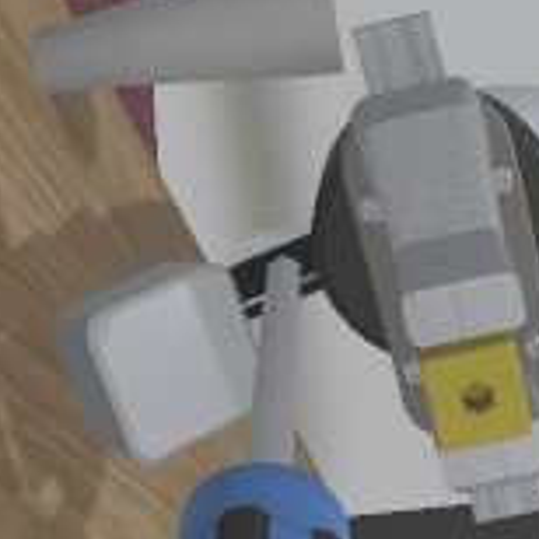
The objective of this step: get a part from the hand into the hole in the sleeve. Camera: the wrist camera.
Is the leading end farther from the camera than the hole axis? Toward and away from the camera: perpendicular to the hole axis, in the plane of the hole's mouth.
No
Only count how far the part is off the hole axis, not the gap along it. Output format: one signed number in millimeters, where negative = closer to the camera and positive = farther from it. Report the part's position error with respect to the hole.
-22
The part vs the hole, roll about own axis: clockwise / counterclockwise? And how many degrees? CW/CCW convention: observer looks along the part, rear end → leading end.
Hard to tell from this view: somewhere between 23° clockwise and 6° counterclockwise. A closer look or another angle would help.
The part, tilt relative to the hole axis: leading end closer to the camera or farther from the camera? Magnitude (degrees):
Closer, 7°
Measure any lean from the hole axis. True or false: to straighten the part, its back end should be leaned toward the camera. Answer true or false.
true
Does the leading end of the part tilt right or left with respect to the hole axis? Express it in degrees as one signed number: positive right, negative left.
-2
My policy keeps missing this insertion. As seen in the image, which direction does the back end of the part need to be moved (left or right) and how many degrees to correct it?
Left, 2 degrees
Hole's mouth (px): (476, 399)
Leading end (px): (284, 270)
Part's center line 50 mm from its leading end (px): (266, 500)
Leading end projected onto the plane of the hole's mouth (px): (290, 248)
